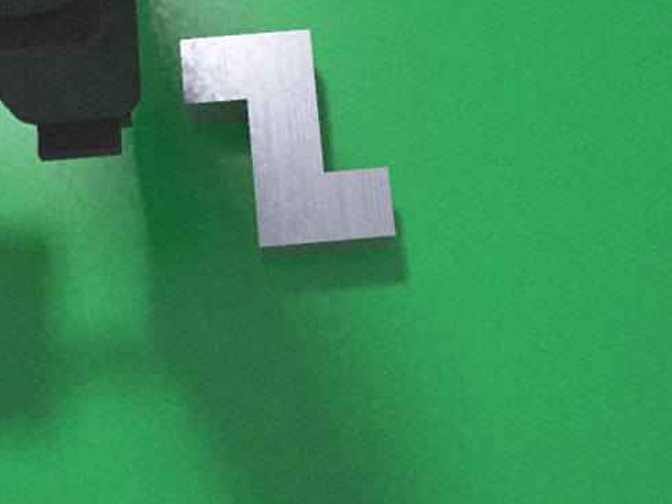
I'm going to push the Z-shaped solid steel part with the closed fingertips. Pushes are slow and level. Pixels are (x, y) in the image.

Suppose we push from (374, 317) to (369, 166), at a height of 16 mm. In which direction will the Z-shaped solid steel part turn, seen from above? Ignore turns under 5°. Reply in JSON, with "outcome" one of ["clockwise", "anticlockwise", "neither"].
{"outcome": "anticlockwise"}
